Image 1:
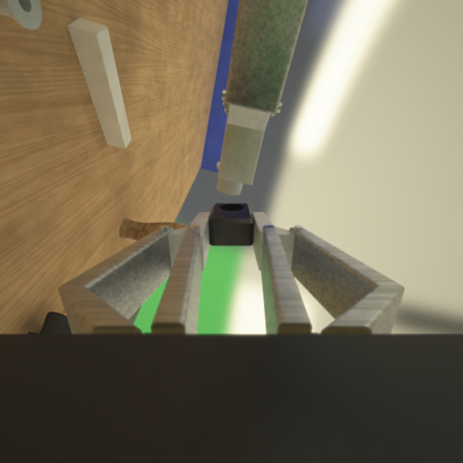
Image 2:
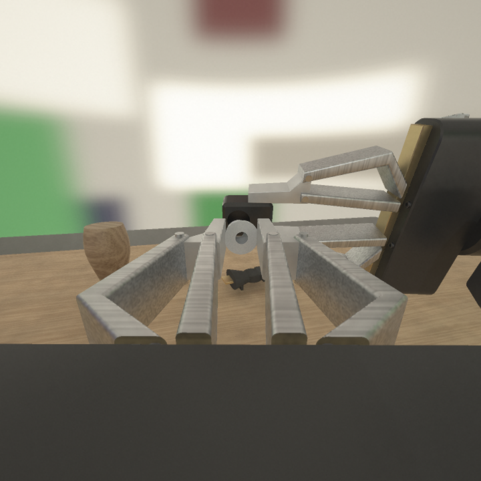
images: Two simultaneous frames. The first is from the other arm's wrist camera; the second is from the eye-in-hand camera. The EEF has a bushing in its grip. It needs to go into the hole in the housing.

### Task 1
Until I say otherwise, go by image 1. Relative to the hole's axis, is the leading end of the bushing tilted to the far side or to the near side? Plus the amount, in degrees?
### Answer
Far side, 9°
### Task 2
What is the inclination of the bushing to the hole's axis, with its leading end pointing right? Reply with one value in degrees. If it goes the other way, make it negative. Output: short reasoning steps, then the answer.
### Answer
Leading end at (228, 189)
10 mm back along its center line: (231, 176)
If it were straight, that would be at (228, 175)
The difference has a component of 3.5 px right
At about 1.47 px/mm, that's 3.5 / 1.47 = 2.4 mm
Its back end leans asin(2.4 / 10) = 14° that way, so its leading end points left
Answer: -14
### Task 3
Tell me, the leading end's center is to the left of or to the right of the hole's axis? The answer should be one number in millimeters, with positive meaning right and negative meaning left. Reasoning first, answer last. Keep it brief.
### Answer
Leading end at (228, 189), hole at (232, 207)
Gap along the axis ≈ 12.5 mm
Pushed straight in, it lands at (228, 207)
Its miss has a component of 3.4 px left
Scale that way ≈ 1.38 px/mm
Offset = 3.4 / 1.38 = 2.5 mm
Answer: -2.5
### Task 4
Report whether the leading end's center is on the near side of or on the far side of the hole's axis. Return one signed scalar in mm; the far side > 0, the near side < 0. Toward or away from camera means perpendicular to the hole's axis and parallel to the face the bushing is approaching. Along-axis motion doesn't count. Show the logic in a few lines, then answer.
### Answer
Image 1: leading end at (228, 189), hole at (232, 207)
Image 2: leading end at (238, 231), hole at (238, 220)
Let g be the gap along the axis, d the offset away from image 1's camera, and s the offset to the right in image 1
s ≈ -2.5 mm
In image 1 it looks 12.0 mm out along the axis: 0.96 g + 0.29 d = 12.0
In image 2 it looks -0.1 mm across the axis (right is positive): -1.0 d - 0.04 s = -0.1
Solving: g = 12.4 mm, d = 0.2 mm
Answer: +0.2
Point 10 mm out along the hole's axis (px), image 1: (232, 193)
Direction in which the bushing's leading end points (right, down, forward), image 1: [-0.24, 0.82, 0.52]
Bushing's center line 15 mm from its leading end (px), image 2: (241, 237)
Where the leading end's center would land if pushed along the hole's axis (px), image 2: (238, 223)
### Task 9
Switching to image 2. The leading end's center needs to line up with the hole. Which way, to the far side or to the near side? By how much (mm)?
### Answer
Near side, 2.5 mm
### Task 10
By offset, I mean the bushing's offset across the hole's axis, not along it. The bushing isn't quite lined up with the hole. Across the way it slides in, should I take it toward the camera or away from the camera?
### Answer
toward
